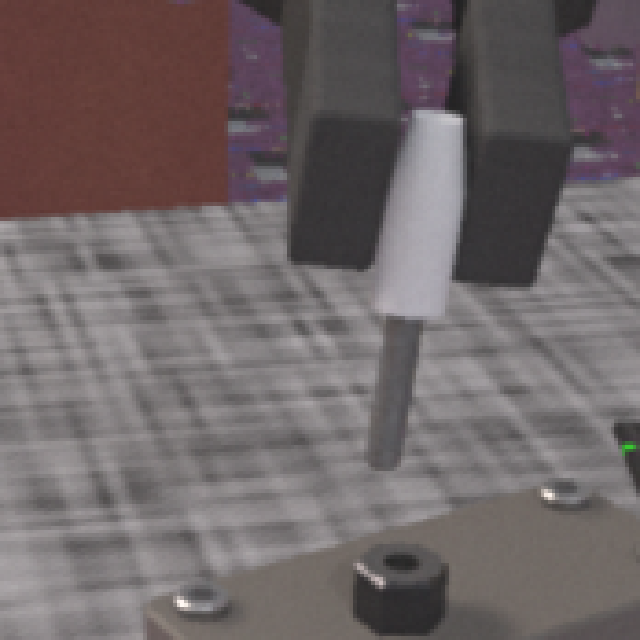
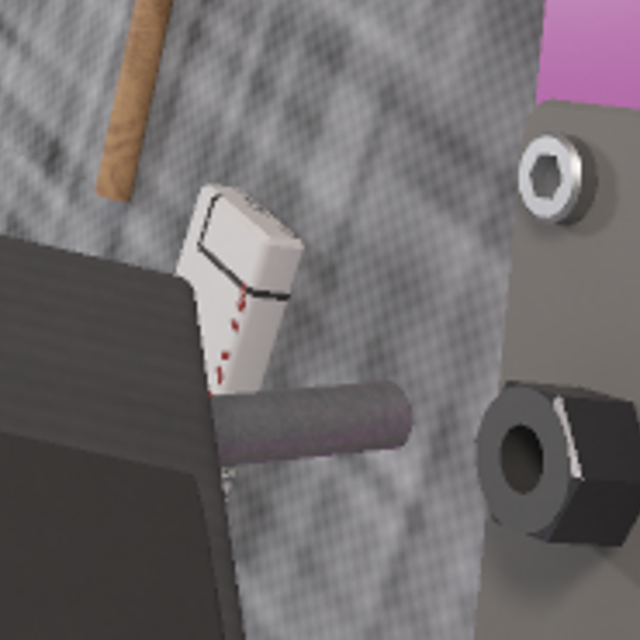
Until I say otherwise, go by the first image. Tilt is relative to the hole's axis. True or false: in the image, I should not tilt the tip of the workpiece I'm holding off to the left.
True
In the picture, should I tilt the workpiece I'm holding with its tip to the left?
No
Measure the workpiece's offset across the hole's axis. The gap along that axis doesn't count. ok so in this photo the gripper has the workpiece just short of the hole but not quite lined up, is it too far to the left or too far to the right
too far to the left
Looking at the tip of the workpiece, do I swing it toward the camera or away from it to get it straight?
Away
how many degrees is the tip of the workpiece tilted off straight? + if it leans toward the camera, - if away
+5°
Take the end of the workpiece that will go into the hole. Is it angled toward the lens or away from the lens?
Toward the lens
